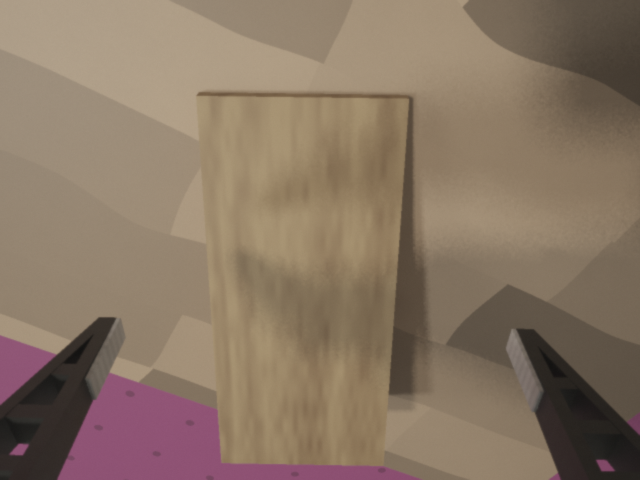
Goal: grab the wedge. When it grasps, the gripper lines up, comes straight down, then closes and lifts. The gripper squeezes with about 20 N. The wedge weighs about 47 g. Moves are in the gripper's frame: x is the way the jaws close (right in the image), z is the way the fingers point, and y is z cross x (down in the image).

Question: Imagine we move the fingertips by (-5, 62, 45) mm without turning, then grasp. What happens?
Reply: It's held firmly, and lifts cleanly.

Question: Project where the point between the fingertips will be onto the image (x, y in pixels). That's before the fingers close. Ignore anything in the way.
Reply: (299, 375)

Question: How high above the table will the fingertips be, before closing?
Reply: 3 mm

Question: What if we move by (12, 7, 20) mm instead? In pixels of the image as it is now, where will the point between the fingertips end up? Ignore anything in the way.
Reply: (367, 296)

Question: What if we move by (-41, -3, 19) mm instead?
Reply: (129, 255)

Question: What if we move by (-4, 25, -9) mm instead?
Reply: (292, 456)

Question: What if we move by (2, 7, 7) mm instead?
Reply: (326, 333)

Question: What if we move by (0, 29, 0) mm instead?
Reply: (313, 429)

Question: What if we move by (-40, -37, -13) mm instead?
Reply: (9, 179)
